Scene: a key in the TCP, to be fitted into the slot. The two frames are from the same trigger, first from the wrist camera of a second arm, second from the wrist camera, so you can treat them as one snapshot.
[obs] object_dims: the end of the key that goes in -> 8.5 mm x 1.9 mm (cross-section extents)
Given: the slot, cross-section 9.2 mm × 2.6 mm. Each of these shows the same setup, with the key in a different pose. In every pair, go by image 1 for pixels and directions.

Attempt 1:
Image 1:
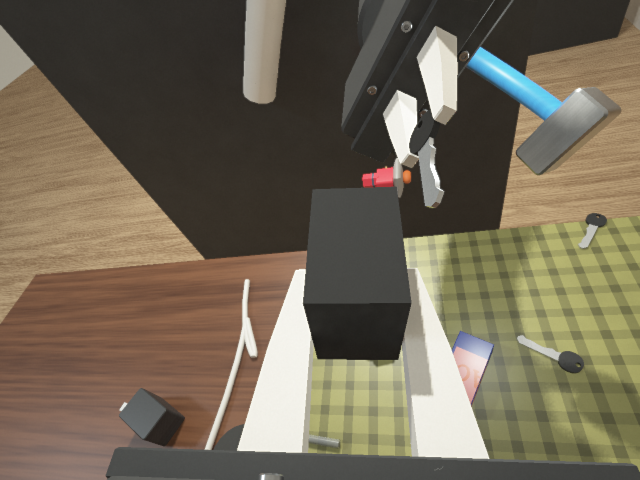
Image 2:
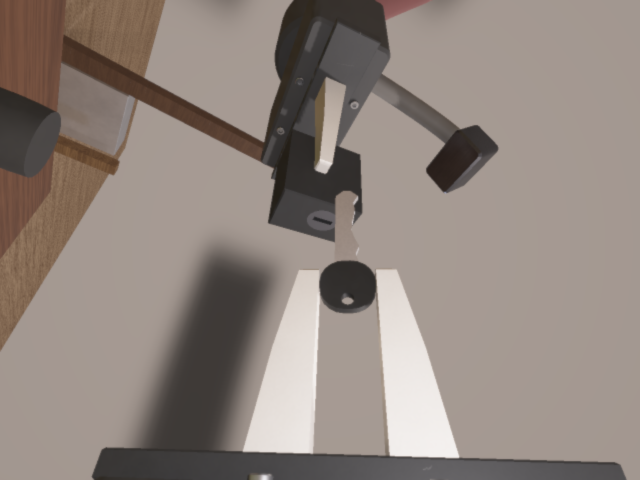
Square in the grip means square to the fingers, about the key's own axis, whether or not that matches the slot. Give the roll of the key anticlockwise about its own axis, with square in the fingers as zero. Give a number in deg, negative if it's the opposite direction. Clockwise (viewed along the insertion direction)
0

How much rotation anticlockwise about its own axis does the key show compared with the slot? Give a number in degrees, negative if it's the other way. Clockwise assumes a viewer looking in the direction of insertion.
27

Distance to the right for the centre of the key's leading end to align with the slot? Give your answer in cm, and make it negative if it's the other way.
-2.7

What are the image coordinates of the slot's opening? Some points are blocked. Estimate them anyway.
(357, 218)

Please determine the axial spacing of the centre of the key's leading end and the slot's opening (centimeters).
0.6 cm

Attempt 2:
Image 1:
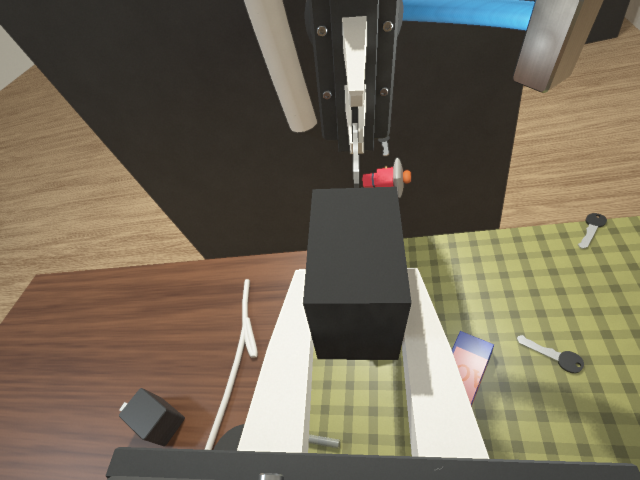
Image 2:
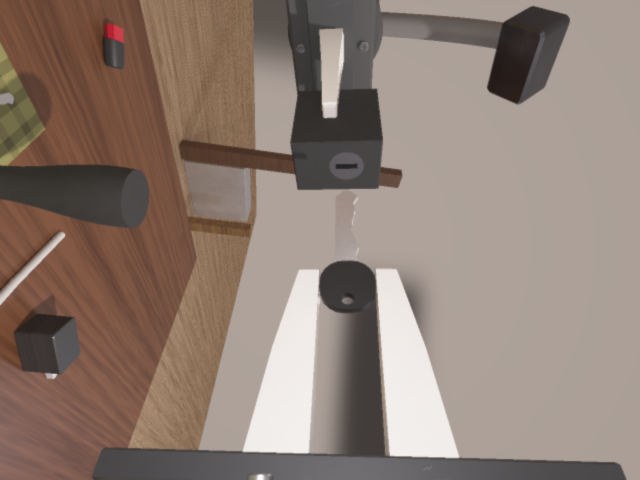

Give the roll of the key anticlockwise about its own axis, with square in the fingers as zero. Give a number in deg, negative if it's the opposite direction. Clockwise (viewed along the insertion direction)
0

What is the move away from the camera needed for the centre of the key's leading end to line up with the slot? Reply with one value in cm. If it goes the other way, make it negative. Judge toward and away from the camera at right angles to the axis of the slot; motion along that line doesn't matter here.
0.0

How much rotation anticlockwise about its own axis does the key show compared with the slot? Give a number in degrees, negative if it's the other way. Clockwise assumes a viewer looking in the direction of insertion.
0

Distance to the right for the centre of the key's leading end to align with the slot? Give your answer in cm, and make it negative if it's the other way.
0.0

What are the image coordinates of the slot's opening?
(357, 218)

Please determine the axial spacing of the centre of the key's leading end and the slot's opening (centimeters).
1.6 cm

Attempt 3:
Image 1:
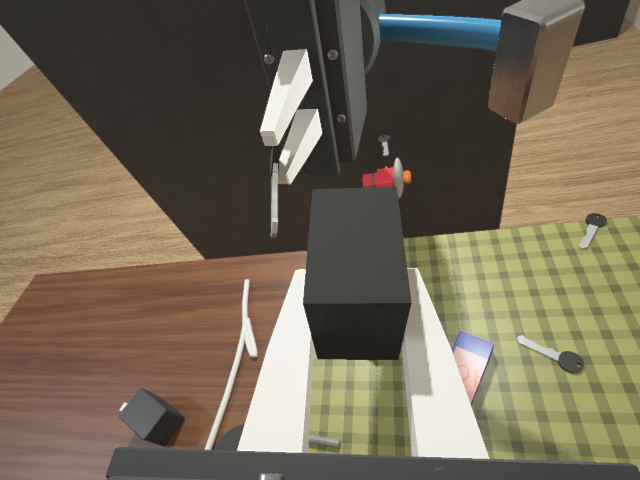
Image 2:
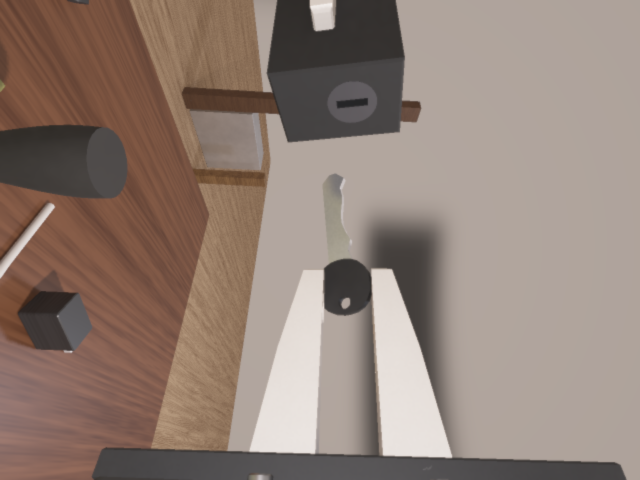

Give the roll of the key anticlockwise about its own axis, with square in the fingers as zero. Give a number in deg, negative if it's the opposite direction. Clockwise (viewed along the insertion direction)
20

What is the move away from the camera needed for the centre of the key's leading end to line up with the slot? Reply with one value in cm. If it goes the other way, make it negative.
-1.4

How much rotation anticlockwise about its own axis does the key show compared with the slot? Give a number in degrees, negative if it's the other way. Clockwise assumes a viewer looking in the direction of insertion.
16

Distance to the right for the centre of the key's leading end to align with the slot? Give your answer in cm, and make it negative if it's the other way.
2.9

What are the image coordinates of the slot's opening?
(357, 218)

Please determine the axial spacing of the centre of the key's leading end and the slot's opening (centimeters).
0.1 cm

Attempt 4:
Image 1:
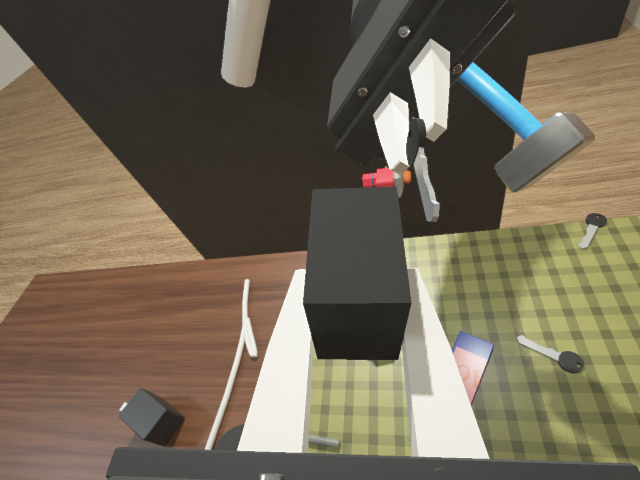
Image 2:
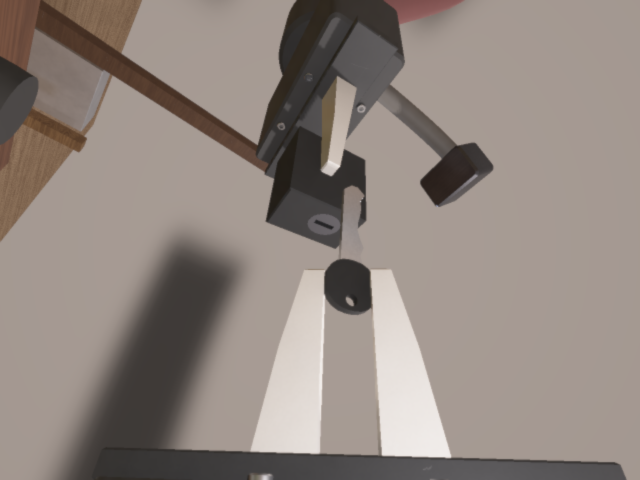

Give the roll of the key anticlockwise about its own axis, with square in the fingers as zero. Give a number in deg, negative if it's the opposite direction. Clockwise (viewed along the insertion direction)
-26

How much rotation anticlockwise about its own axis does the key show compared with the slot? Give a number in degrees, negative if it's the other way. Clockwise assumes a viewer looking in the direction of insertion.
8

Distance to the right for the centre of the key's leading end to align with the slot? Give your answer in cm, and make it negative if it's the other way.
-2.6

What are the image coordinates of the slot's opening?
(357, 218)

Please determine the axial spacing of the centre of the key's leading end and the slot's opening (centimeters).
0.0 cm

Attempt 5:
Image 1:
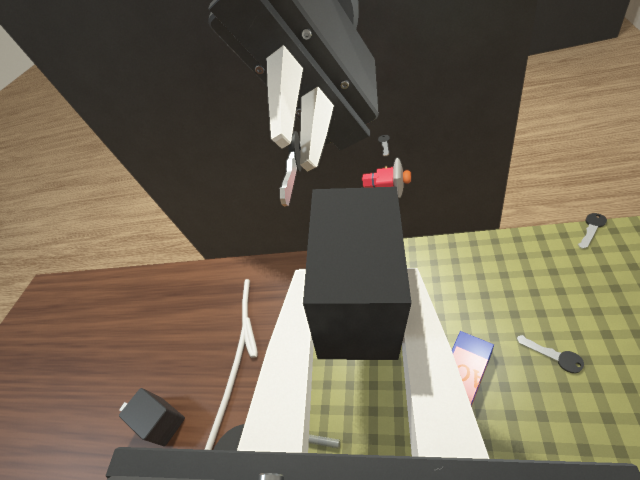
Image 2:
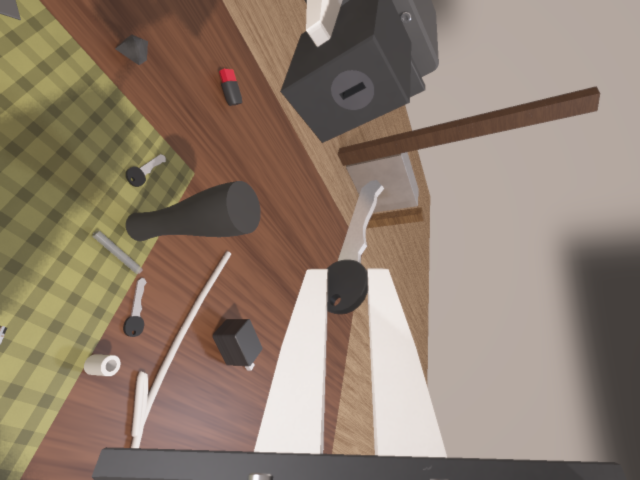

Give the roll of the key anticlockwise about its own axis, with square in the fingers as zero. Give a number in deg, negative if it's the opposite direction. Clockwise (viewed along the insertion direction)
31

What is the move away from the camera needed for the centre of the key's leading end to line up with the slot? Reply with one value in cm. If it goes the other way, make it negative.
-1.0

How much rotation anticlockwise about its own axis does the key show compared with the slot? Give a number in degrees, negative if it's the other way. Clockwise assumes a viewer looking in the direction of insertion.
-2

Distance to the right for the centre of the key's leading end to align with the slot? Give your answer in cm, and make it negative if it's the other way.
2.7

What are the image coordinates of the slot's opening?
(357, 218)

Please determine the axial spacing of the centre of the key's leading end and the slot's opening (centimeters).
1.5 cm

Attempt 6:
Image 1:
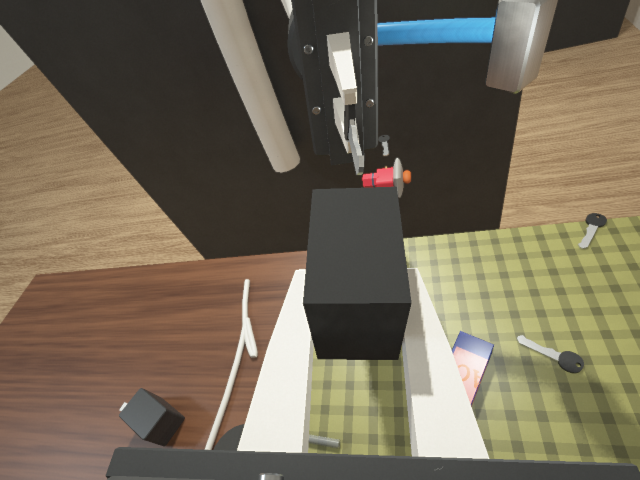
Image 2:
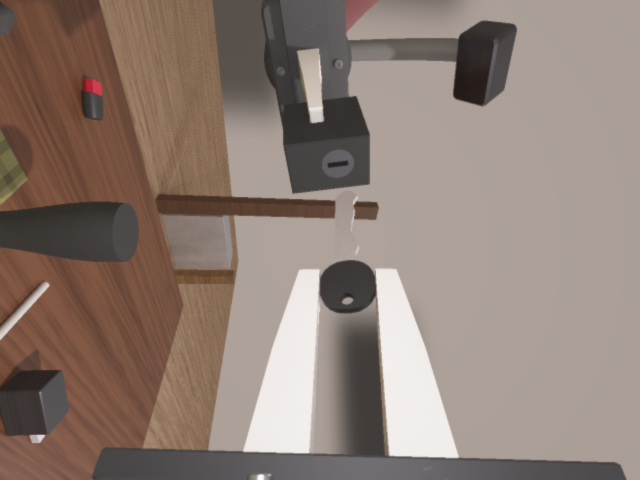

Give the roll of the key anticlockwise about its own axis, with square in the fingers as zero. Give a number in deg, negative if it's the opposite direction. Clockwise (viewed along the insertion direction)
8

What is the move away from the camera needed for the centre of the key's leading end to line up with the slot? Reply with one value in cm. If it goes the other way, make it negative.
0.1

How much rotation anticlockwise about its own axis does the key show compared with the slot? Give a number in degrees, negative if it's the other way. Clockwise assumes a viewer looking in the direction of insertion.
6

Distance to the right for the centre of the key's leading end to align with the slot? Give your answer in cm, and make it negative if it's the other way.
-0.2

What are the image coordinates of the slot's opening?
(357, 218)

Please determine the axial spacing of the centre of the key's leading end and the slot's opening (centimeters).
2.4 cm
